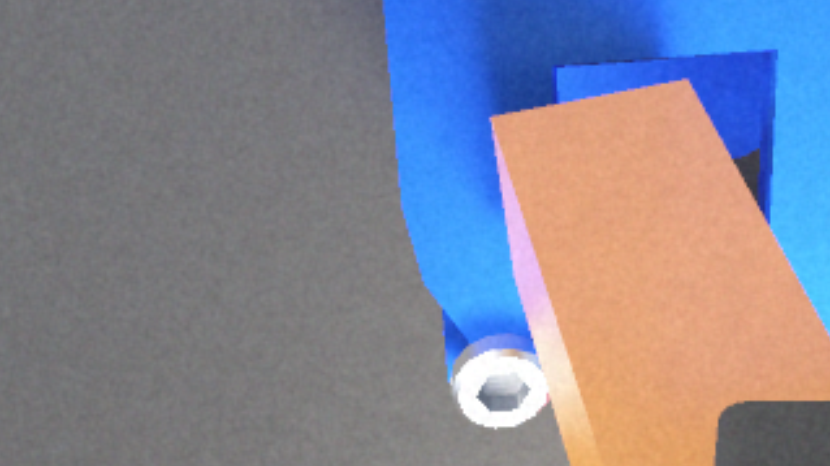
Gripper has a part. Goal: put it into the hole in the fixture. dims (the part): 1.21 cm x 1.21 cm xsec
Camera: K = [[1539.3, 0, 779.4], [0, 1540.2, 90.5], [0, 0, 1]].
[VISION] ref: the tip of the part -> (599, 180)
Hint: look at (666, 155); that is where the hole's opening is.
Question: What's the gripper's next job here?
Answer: Tilt the part's rear end 4 degrees to the left and 3 degrees nearer to the camera, pivoting on its tip. Twist it 5 degrees clockwise, as seen from its rear end. Move the part 0.45 cm to the right and 0.13 cm further from the camera. Then guide it straight in.

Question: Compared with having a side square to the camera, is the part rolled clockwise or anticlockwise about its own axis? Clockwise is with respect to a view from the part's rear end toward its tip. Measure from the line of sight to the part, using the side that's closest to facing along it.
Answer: clockwise
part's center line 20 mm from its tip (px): (685, 388)
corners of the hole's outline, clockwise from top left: (557, 69), (773, 53), (765, 233), (563, 254)
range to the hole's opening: 9.9 cm
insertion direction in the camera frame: [-0.24, -0.47, 0.85]
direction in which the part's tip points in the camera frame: [-0.32, -0.49, 0.81]
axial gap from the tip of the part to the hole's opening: 0.26 cm
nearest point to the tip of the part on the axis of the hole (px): (673, 176)
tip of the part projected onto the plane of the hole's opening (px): (594, 159)
